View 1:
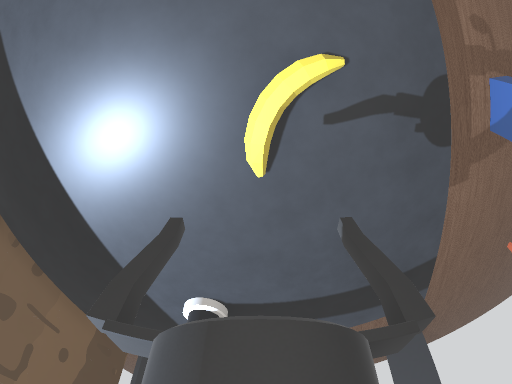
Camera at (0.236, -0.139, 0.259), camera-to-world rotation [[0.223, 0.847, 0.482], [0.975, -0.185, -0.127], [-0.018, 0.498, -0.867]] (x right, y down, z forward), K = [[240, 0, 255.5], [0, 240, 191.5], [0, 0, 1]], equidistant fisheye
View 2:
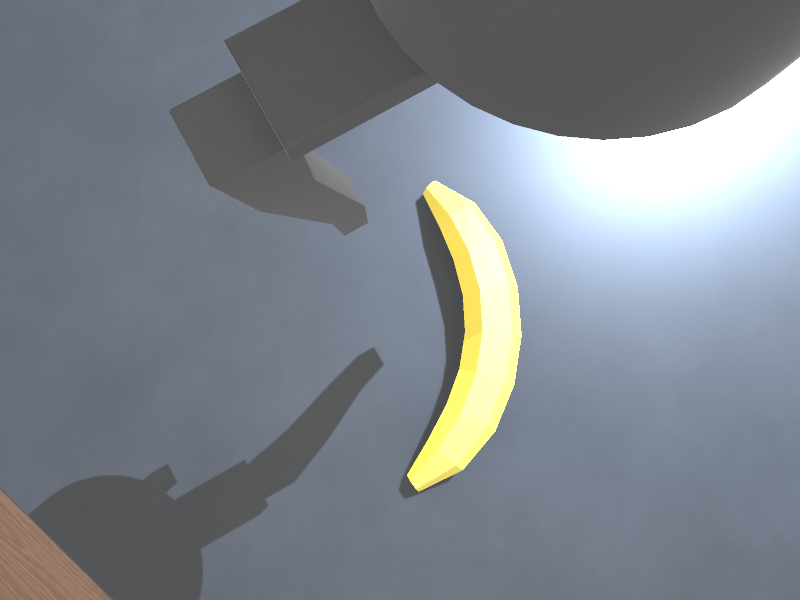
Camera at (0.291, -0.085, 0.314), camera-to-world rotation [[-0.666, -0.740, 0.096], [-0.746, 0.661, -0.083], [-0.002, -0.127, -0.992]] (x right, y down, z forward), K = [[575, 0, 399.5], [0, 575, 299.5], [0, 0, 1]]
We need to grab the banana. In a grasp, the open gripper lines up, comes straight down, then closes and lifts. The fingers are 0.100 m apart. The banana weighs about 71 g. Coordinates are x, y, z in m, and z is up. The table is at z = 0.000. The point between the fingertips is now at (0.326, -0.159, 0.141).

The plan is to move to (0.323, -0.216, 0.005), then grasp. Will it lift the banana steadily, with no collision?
No.
